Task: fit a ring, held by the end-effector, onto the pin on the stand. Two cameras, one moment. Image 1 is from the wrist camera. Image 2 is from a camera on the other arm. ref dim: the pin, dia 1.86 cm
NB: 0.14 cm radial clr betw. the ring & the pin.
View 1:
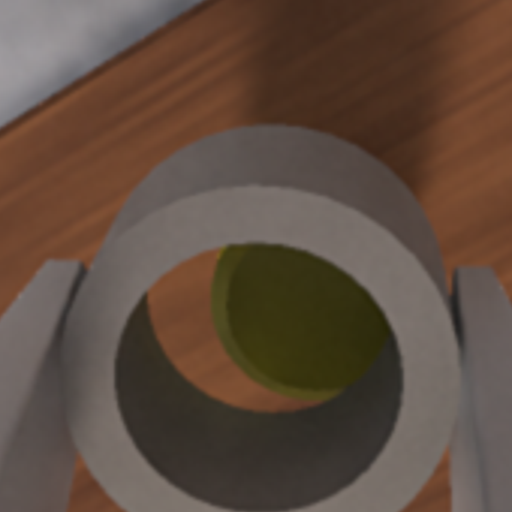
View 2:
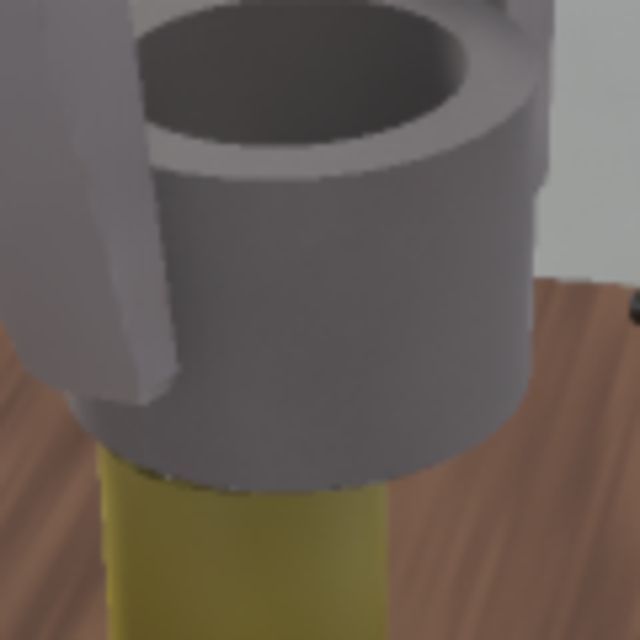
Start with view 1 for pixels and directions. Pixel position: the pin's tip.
[316, 307]
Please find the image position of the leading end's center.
[271, 296]
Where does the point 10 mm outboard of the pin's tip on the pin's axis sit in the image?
[313, 345]
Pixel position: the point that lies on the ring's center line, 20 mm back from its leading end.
[258, 377]
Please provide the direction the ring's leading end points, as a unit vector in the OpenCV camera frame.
[0.09, -0.38, 0.92]
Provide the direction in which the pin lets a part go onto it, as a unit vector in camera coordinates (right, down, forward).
[0.09, -0.38, 0.92]
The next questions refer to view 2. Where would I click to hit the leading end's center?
[294, 372]
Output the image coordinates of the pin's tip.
[240, 395]
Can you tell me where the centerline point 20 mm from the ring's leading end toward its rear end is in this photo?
[289, 84]
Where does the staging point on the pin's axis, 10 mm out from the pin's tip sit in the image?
[236, 255]
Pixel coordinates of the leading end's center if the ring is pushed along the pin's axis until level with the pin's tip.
[295, 378]
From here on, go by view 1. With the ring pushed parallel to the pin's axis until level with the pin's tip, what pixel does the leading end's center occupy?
[271, 294]
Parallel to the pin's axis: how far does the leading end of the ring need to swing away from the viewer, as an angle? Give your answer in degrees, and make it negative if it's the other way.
0
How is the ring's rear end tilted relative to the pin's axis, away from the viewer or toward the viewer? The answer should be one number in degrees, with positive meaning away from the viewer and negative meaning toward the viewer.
0
